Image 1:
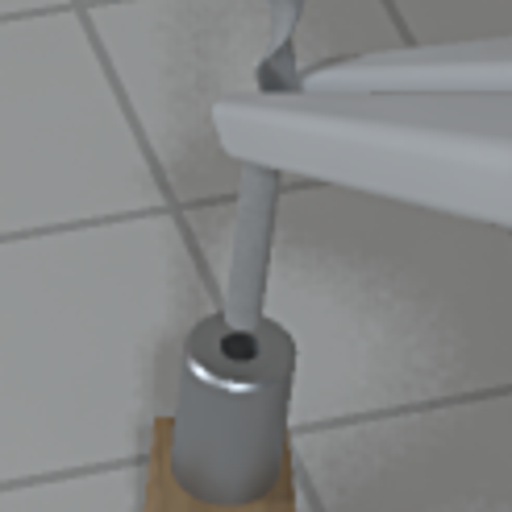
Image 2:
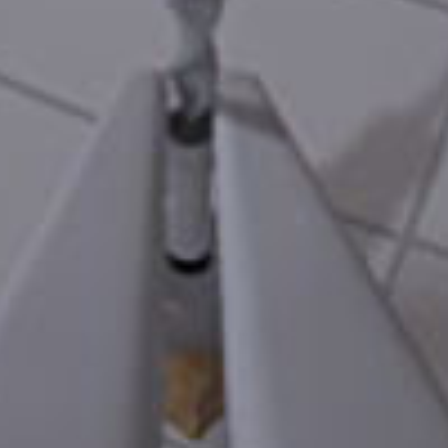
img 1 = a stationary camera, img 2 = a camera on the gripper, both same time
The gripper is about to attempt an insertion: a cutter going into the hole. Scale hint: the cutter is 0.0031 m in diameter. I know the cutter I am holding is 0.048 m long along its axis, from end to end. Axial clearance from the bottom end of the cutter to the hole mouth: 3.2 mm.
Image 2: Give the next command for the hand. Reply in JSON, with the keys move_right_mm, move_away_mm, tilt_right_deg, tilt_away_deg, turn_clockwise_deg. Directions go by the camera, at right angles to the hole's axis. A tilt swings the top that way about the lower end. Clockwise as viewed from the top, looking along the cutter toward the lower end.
{"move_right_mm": 0.1, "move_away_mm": 0.0, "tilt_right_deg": 0, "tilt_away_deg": 0, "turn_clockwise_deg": 0}
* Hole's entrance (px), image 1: (240, 346)
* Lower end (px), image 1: (242, 320)
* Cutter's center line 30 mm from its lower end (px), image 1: (279, 40)
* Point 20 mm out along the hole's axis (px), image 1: (263, 167)
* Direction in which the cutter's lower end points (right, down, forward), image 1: [-0.04, 0.66, 0.75]
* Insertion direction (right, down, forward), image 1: [-0.04, 0.66, 0.75]
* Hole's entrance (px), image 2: (189, 256)
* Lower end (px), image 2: (188, 243)
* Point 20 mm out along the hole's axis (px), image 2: (192, 155)
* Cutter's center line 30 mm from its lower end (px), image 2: (191, 58)
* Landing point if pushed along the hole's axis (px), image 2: (188, 256)
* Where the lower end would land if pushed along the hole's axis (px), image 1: (239, 347)
